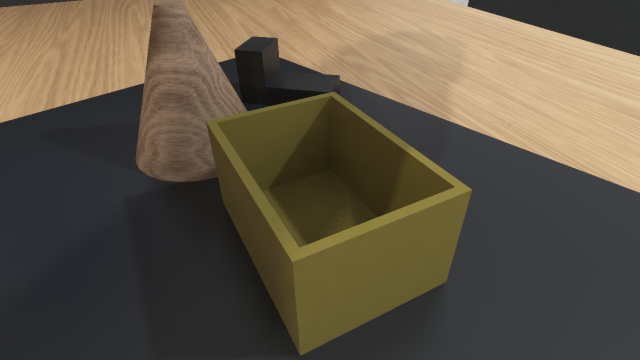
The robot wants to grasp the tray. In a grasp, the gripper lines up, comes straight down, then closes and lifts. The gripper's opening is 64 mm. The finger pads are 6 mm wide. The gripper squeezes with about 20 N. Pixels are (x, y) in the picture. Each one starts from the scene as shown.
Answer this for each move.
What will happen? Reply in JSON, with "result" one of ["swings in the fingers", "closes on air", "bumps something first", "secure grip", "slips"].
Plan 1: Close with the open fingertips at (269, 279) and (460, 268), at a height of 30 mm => {"result": "slips"}
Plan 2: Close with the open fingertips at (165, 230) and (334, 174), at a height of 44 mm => {"result": "secure grip"}
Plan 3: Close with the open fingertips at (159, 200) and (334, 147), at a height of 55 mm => {"result": "closes on air"}
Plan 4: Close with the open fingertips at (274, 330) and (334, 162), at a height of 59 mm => {"result": "closes on air"}
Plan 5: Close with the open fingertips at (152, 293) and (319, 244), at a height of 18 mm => {"result": "secure grip"}
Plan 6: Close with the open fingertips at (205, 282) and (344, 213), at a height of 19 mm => {"result": "secure grip"}
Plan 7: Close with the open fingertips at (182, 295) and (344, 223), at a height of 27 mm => {"result": "secure grip"}
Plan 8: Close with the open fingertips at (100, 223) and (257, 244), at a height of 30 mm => {"result": "bumps something first"}
